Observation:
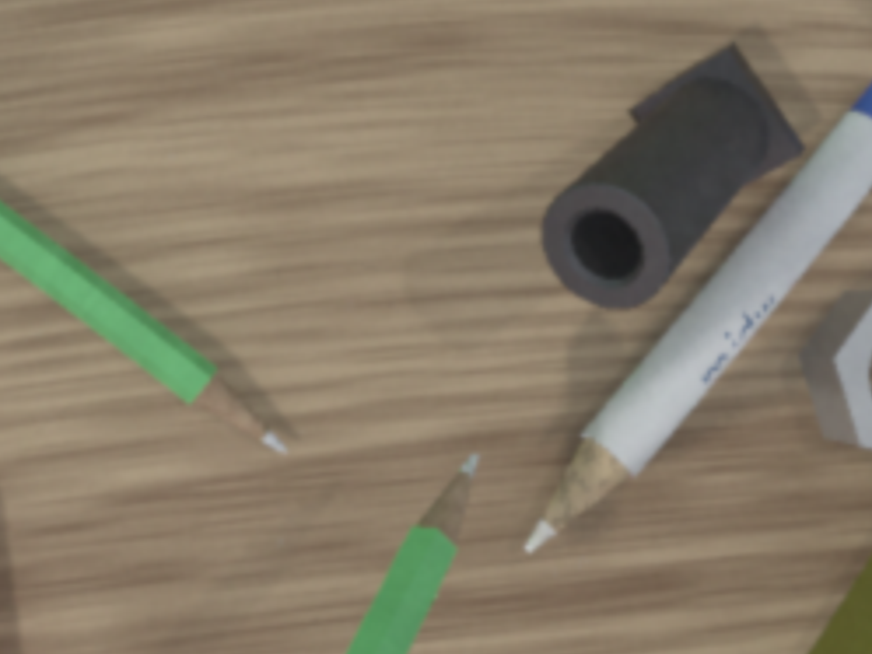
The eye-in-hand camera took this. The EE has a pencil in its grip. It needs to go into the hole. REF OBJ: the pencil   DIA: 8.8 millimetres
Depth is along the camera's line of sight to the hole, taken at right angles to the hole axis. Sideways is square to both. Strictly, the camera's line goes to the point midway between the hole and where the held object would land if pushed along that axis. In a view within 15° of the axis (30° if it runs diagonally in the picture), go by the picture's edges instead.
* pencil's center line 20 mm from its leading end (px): (431, 545)
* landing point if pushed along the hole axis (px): (537, 385)
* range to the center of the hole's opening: 20.2 cm
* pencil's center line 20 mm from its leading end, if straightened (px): (414, 525)
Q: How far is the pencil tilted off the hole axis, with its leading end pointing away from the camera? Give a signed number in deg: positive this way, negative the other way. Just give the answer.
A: -3
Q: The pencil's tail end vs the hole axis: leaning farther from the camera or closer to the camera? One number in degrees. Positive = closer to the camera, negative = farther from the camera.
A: -3
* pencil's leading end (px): (475, 455)
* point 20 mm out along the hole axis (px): (553, 301)
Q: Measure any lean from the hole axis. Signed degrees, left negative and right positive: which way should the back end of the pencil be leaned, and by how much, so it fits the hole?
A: -11°
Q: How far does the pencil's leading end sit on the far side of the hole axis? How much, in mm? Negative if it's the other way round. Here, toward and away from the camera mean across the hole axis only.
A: 30.0
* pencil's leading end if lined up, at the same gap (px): (542, 312)
